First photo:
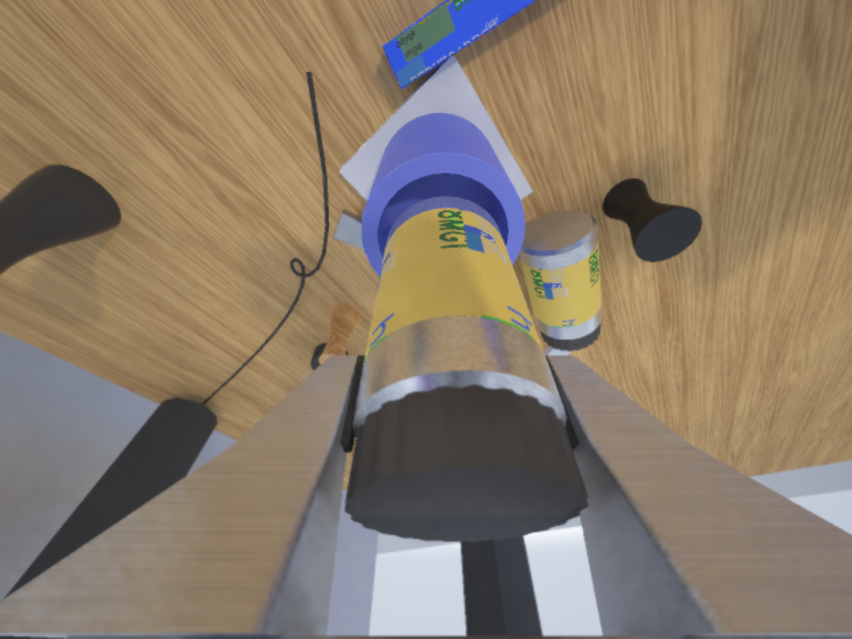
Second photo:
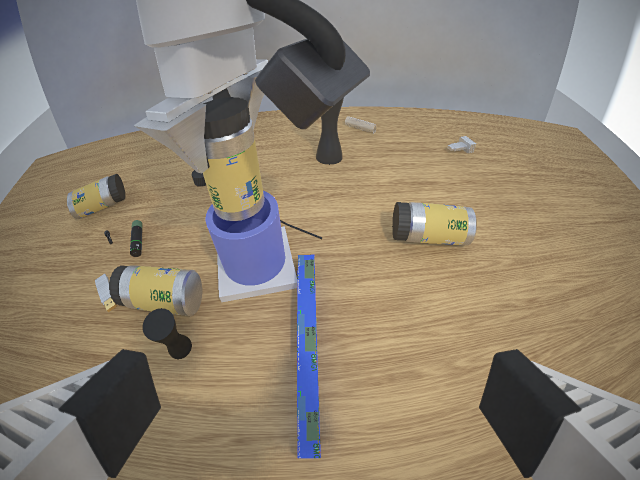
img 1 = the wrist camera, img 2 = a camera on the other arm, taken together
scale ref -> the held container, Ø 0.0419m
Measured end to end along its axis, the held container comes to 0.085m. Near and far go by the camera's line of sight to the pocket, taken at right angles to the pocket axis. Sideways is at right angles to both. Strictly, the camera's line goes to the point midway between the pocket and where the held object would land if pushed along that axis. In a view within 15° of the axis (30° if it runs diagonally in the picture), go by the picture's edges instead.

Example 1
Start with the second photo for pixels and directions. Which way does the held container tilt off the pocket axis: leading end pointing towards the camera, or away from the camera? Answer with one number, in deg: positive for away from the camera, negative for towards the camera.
0
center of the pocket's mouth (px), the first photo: (442, 241)
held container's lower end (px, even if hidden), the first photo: (443, 251)
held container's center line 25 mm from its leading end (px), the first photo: (446, 293)
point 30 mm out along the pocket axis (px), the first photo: (446, 288)
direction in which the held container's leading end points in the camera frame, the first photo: [0.00, -0.68, 0.73]
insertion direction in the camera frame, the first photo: [0.00, -0.68, 0.73]
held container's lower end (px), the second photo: (239, 204)
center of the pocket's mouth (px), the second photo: (241, 211)
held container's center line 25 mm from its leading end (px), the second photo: (233, 180)
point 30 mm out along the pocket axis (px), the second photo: (234, 182)
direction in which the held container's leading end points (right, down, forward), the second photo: [0.01, 0.67, 0.74]
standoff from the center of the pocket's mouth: 7.3 mm
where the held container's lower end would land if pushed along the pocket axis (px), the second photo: (241, 211)
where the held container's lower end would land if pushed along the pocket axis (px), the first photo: (442, 241)
